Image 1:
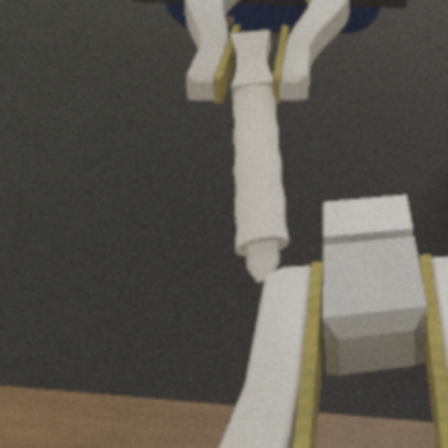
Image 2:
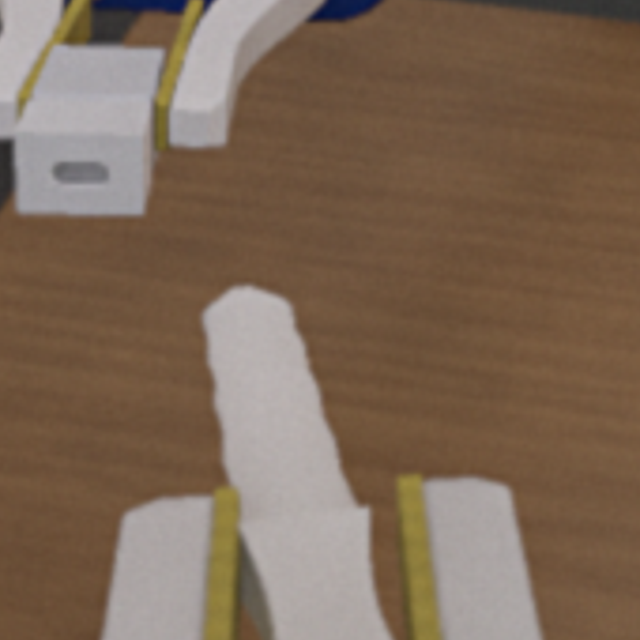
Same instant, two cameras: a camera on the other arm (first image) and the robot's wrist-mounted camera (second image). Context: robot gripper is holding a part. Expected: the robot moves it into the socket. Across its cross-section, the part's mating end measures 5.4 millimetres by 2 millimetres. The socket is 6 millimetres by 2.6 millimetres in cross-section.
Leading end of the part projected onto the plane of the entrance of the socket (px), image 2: (243, 275)
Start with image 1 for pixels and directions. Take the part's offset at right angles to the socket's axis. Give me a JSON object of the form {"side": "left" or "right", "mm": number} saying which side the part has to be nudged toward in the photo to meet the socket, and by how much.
{"side": "right", "mm": 16.4}
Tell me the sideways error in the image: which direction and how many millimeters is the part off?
Left, 16.4 mm
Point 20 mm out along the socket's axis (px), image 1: (360, 152)
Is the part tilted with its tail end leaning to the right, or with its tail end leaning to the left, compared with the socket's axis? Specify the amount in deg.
Left, 7.9 degrees
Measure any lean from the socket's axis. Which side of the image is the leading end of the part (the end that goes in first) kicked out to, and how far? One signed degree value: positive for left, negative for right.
-7.9°
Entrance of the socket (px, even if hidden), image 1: (366, 223)
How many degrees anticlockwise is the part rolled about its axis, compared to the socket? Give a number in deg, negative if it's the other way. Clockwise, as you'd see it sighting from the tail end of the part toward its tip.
0.7
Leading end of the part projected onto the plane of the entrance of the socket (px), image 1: (262, 294)
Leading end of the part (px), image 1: (264, 280)
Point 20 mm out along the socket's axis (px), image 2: (45, 284)
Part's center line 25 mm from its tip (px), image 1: (258, 168)
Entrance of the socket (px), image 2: (80, 174)
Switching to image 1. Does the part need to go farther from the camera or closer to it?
Closer to the camera, by 13.6 mm.
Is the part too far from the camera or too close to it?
Too far from the camera, by 13.6 mm.
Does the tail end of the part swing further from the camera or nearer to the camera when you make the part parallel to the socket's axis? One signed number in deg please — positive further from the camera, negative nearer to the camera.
12.4
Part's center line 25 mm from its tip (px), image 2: (267, 397)
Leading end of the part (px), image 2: (241, 291)
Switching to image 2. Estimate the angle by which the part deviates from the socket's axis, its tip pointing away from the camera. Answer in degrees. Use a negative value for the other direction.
13.8
